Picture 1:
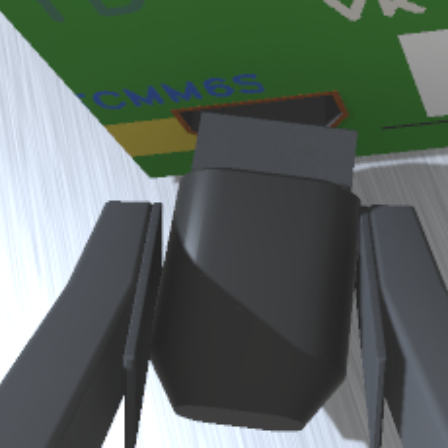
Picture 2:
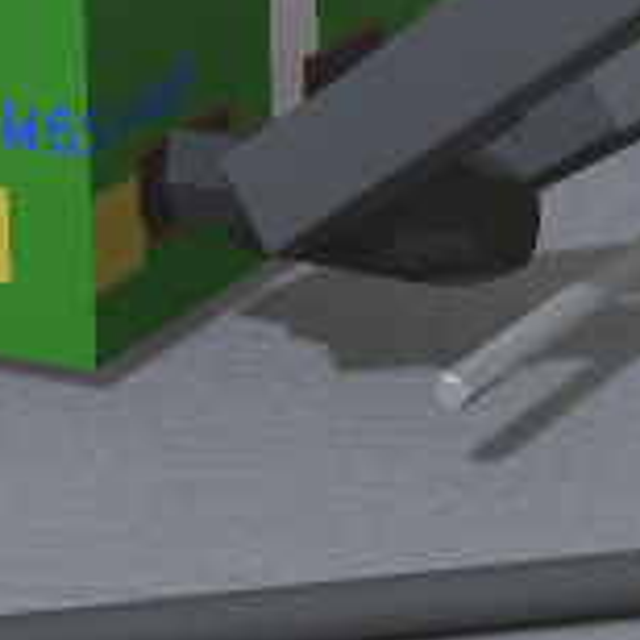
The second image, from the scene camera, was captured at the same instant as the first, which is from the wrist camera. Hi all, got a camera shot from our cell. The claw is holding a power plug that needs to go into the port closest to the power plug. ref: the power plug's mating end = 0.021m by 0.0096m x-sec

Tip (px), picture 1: (279, 134)
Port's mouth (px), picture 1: (264, 119)
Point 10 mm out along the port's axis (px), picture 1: (262, 188)
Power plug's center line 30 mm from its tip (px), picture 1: (246, 363)
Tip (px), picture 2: (215, 175)
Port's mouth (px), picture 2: (186, 177)
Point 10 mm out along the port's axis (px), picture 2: (267, 188)
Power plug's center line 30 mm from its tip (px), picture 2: (452, 215)
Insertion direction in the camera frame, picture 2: [-0.83, -0.03, 0.55]
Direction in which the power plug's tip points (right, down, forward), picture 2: [-0.76, -0.04, 0.64]
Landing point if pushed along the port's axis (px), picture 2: (195, 172)
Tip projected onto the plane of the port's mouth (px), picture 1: (279, 118)

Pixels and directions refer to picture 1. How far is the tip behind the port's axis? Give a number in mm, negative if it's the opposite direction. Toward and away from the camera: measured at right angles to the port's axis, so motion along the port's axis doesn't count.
-0.5

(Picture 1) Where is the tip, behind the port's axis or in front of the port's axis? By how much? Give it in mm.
In front, 0.5 mm

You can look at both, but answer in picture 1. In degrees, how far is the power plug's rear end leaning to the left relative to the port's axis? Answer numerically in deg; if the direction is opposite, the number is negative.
6

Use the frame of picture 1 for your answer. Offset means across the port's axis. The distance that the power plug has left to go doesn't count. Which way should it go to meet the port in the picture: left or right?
Left

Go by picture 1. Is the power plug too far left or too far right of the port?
right

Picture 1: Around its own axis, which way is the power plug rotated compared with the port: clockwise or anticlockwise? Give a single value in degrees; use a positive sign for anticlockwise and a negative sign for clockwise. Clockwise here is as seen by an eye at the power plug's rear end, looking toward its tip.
-17

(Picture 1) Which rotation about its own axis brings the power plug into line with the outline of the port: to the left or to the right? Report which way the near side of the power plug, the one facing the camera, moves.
Left

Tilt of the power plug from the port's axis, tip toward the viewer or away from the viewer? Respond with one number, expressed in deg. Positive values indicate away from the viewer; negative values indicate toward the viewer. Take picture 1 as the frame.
-1

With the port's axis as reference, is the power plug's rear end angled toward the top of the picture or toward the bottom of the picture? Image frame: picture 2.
Down

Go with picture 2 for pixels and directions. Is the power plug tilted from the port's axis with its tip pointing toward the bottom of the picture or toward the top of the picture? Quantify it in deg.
Up, 2 degrees

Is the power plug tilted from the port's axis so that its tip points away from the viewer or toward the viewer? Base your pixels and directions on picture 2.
Away

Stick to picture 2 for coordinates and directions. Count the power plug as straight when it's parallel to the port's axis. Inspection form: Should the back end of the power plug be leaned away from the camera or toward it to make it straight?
The back end should be leaned 6° away from the camera.

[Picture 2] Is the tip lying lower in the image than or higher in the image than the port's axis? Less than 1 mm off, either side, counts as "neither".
neither
